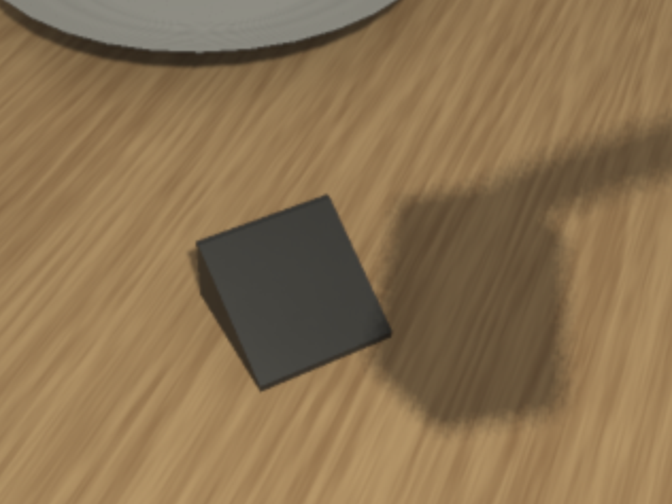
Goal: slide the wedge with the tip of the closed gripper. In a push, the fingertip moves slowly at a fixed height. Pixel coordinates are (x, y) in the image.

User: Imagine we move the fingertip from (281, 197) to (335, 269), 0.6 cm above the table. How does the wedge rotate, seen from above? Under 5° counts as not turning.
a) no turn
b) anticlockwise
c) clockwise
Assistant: c
